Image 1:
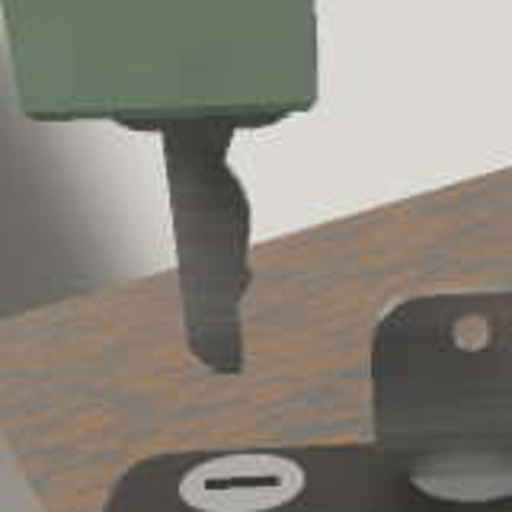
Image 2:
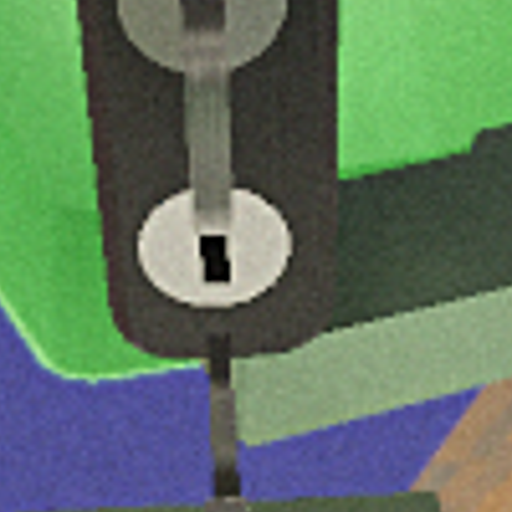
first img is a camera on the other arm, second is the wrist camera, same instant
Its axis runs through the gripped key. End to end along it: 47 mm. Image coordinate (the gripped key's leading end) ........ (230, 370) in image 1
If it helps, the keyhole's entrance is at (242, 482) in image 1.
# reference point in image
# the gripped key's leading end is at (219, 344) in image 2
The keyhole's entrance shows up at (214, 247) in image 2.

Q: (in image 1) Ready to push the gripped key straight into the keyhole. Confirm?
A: Yes. It's lined up and straight, so guide it straight in.
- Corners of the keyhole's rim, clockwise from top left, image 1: (205, 479), (280, 475), (280, 486), (203, 490)
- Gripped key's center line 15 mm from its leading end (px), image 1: (215, 232)
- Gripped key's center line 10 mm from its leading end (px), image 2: (223, 424)
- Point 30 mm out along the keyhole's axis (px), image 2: (226, 479)
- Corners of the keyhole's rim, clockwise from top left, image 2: (198, 211), (227, 210), (230, 282), (202, 284)
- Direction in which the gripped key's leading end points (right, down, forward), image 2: [-0.06, -0.70, 0.71]
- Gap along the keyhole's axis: 14 mm
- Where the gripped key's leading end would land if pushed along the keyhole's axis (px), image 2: (214, 247)
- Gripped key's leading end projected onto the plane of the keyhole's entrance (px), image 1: (242, 482)
